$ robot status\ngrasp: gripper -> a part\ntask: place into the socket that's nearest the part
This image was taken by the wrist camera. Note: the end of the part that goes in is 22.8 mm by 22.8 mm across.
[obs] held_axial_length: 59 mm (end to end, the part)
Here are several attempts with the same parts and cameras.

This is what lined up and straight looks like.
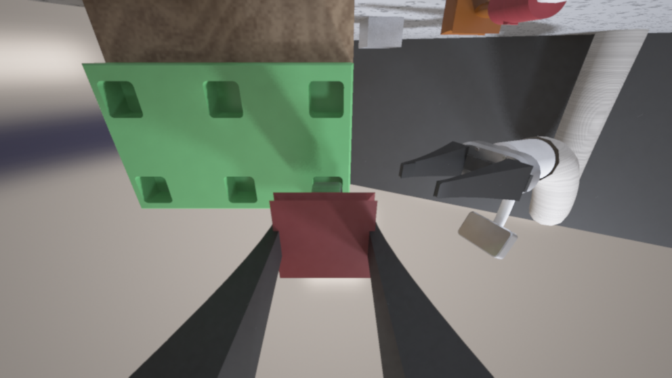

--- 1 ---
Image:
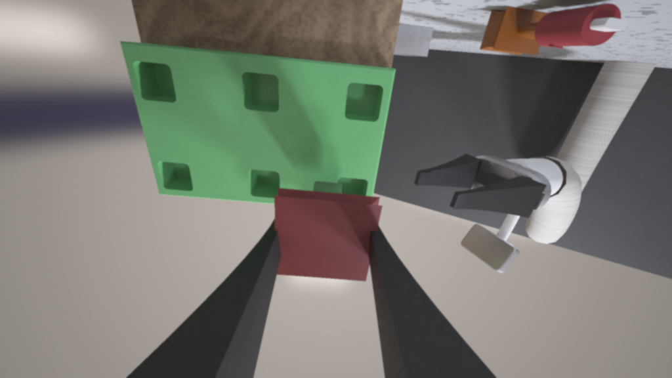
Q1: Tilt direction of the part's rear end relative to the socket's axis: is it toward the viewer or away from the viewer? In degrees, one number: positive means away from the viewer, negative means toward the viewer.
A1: 0
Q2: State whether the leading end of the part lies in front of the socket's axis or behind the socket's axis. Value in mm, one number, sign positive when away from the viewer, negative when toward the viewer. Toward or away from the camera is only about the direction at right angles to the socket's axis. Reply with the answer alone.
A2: -1.6
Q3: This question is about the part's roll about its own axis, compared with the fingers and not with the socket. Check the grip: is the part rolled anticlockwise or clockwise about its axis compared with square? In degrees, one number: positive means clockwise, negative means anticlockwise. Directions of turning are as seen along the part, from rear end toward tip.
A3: 6
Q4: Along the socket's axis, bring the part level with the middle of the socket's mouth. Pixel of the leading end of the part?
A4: (327, 190)

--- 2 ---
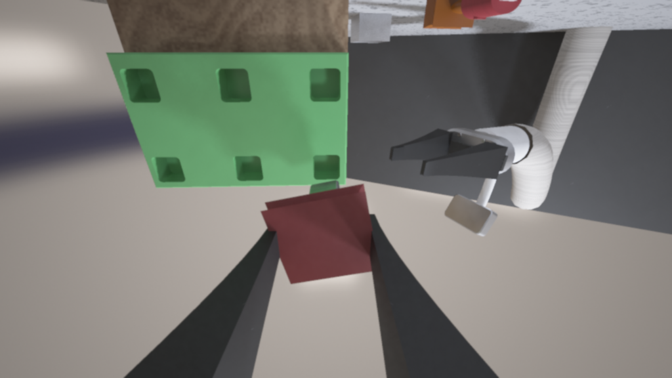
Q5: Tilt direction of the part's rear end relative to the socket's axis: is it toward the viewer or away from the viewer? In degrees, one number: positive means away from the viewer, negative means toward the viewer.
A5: 0
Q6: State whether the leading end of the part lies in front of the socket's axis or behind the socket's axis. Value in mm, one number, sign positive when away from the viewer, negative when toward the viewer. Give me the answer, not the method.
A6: 6.3
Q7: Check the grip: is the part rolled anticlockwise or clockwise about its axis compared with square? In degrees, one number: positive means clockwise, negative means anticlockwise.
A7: -12
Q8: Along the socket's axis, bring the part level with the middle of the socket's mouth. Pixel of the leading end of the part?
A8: (326, 173)

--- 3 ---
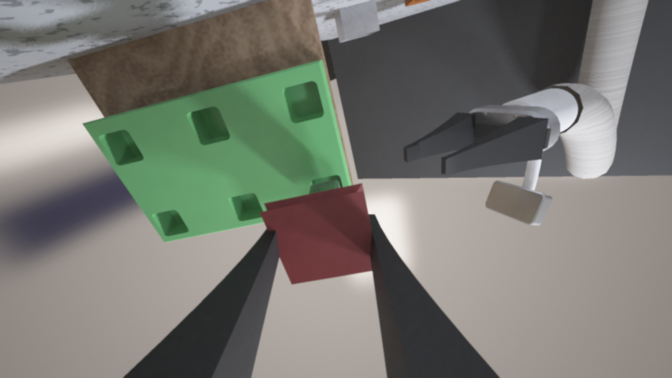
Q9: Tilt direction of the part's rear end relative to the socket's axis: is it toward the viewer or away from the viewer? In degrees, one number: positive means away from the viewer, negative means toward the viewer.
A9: 0
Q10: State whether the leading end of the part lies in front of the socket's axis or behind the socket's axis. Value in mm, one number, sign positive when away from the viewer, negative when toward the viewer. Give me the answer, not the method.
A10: 0.3
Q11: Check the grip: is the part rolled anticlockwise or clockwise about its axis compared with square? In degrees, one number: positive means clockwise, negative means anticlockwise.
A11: -13
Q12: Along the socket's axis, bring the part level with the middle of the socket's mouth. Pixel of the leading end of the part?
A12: (327, 190)

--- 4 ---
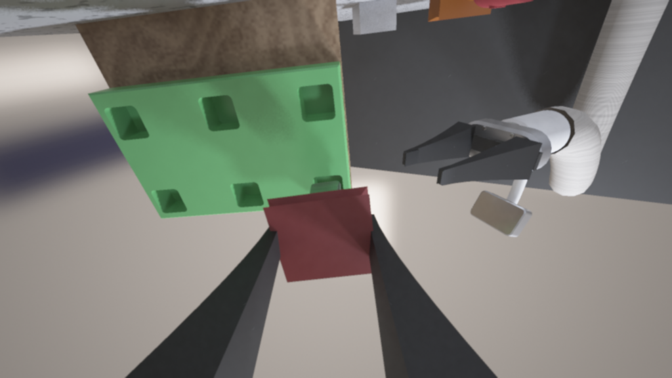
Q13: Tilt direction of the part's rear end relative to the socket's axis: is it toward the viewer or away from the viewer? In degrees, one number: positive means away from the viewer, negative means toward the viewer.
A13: -4
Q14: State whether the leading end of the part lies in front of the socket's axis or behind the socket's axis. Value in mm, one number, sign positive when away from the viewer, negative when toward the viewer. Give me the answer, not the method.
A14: -2.8
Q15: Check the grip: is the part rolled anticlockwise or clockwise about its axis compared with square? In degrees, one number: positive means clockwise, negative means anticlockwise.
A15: -8
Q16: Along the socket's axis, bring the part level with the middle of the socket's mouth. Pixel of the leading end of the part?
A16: (328, 185)

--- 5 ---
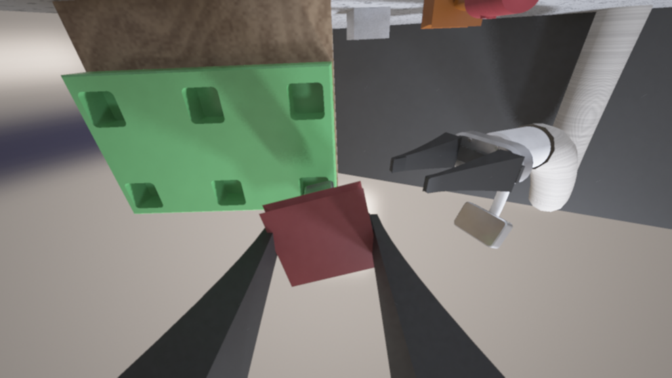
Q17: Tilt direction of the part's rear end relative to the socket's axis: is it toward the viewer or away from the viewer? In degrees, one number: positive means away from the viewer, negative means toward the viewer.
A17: -4
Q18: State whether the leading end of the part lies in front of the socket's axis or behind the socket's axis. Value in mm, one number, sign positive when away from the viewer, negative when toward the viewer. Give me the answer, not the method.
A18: -1.3
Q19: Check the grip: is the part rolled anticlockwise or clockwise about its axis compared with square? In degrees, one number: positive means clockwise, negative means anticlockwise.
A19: -14
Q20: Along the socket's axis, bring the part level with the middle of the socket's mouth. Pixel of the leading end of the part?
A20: (322, 189)

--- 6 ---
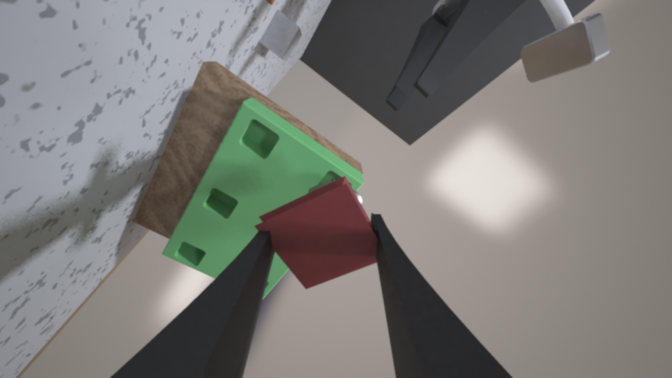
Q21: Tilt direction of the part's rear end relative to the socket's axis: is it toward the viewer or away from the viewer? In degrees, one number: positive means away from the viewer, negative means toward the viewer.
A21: 0
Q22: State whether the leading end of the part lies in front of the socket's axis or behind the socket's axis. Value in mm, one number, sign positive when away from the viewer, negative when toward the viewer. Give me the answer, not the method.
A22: -1.0
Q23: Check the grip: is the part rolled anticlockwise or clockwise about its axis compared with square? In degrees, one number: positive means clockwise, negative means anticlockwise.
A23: -28
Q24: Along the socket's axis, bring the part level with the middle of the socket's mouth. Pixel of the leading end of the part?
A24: (327, 186)

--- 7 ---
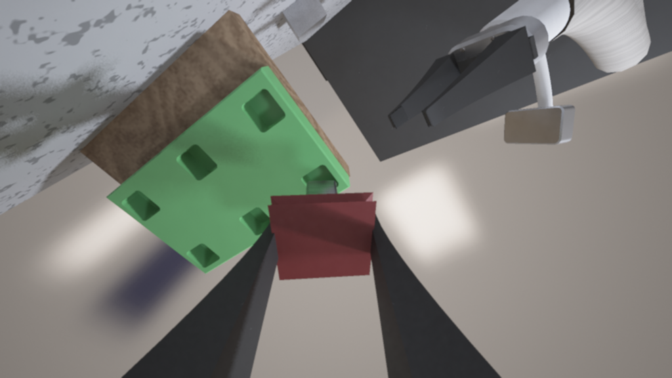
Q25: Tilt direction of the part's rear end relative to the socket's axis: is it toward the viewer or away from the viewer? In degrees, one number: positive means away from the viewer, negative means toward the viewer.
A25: 1
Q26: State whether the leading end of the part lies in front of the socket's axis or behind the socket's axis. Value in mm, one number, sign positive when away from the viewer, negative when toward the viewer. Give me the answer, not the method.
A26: 1.5
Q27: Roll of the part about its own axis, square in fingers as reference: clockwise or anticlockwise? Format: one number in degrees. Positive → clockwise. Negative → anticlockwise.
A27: 0
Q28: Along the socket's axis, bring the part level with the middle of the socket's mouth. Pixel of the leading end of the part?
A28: (322, 183)
